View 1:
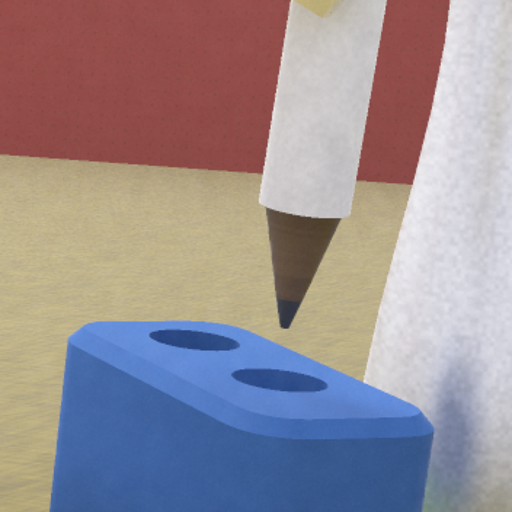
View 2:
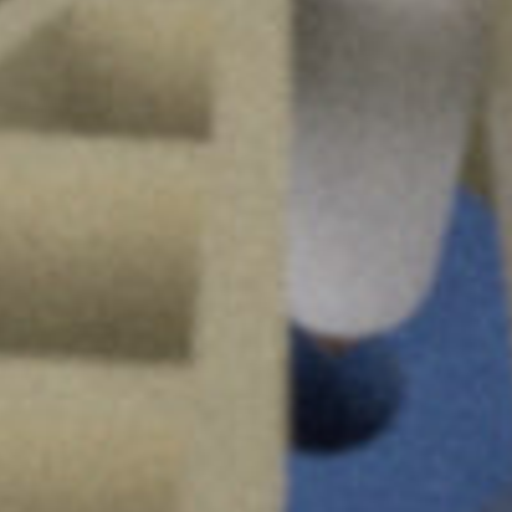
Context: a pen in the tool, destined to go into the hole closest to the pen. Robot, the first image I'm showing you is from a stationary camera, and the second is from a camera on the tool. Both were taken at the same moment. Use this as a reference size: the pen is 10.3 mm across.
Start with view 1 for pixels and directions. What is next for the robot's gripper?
It's lined up and straight, so slide it straight in.
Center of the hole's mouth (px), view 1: [279, 380]
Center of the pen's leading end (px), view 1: [284, 327]
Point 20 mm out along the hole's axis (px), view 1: [302, 206]
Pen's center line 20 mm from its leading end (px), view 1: [313, 152]
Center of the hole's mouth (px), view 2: [322, 382]
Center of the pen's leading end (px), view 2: [331, 352]
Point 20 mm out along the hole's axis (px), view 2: [338, 264]
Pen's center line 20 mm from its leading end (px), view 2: [355, 212]
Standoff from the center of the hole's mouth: 6.1 mm
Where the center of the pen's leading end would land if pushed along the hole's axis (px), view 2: [327, 385]
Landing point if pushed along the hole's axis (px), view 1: [277, 380]
